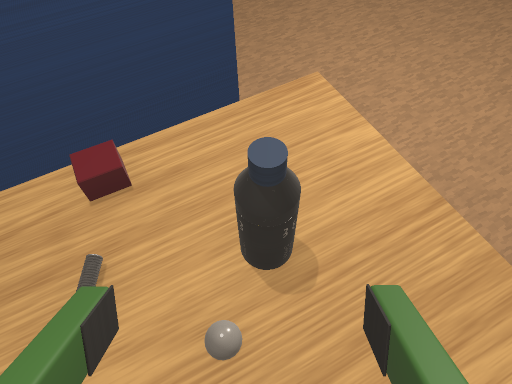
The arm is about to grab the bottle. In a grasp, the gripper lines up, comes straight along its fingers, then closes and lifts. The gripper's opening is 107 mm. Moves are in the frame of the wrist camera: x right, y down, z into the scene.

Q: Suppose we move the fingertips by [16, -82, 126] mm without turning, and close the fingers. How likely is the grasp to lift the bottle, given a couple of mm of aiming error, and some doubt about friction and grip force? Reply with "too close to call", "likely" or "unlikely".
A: likely

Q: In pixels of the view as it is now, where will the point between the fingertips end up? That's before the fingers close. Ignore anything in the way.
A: [267, 149]

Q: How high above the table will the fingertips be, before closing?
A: 123 mm
